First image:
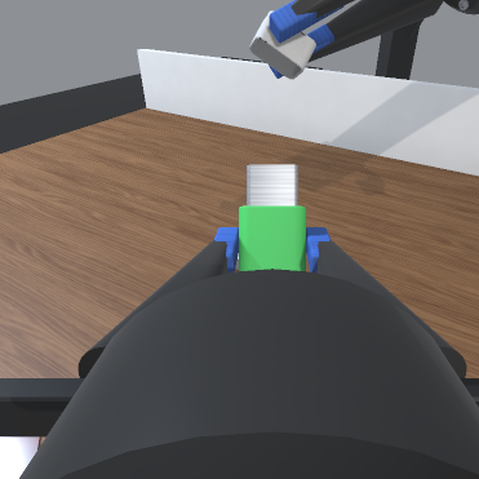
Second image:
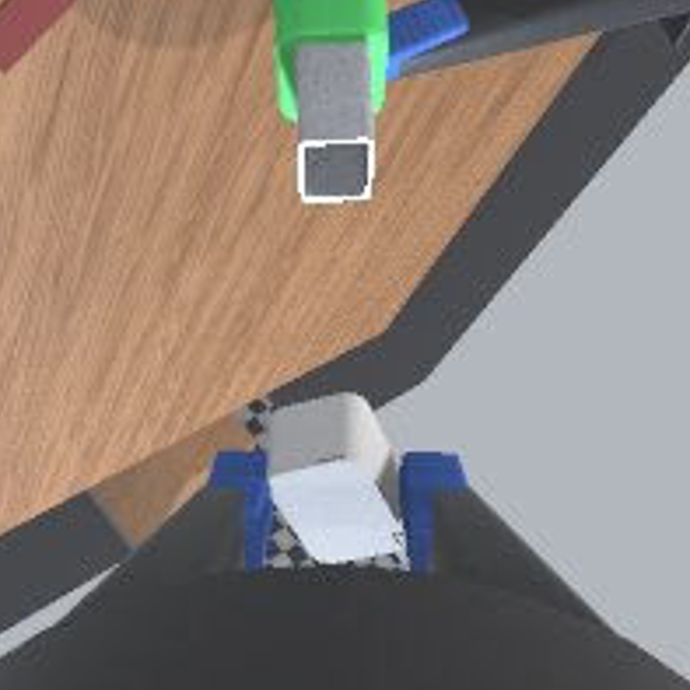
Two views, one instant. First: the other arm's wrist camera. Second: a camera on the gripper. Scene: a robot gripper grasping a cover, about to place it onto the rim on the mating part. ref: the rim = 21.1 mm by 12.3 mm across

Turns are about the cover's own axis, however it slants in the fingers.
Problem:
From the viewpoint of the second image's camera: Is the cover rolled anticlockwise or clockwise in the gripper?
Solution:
Anticlockwise

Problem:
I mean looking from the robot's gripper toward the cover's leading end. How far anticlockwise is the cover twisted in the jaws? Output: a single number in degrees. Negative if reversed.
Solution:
21
